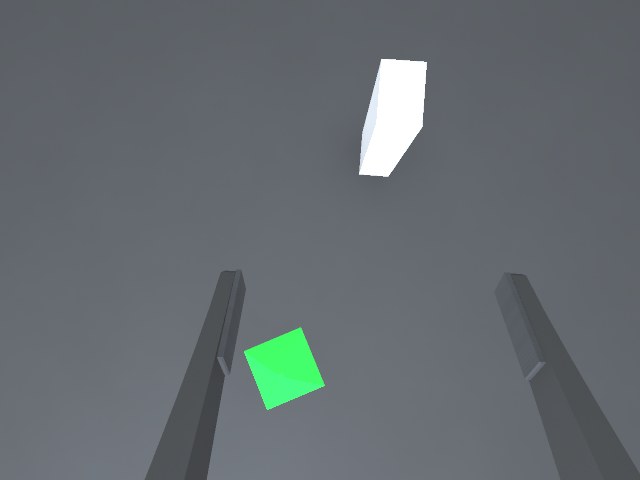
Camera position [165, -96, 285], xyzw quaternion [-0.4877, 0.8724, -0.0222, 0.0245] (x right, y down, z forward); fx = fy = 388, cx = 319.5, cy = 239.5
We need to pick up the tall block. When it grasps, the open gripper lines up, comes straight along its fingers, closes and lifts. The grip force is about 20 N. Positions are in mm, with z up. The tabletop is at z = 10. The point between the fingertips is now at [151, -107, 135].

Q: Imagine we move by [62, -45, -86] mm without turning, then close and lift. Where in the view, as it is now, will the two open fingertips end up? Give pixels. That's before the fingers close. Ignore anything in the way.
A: [284, 150] and [443, 151]

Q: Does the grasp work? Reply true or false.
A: true

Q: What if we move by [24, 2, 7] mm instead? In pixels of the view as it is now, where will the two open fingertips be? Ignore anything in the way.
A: [202, 227] and [467, 229]

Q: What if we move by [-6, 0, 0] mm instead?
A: [251, 291] and [506, 294]

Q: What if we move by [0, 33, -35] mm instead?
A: [200, 312] and [407, 315]

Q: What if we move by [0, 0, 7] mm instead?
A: [239, 279] and [507, 282]

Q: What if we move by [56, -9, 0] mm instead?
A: [192, 145] and [439, 146]

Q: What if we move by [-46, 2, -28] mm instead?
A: [305, 364] and [524, 368]

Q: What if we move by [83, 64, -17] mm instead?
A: [32, 192] and [251, 194]
